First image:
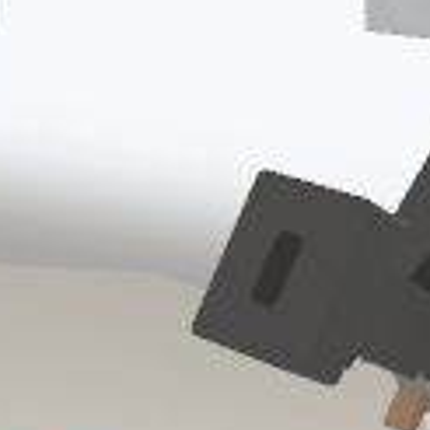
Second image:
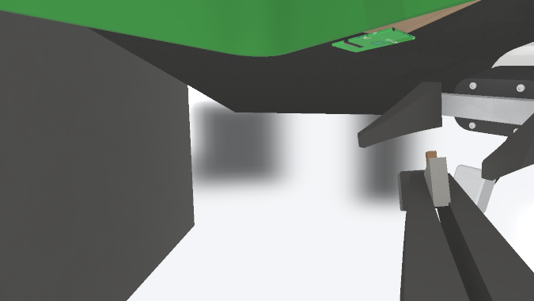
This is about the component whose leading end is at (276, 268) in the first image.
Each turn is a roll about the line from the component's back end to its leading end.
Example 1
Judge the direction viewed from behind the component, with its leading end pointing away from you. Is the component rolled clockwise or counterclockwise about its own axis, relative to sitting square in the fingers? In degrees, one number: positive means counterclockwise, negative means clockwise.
4

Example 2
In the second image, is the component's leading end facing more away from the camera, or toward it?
away

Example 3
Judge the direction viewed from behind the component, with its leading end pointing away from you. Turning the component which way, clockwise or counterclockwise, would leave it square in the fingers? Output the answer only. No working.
clockwise

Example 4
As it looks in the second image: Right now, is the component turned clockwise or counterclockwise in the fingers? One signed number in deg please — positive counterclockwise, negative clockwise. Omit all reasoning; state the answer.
4
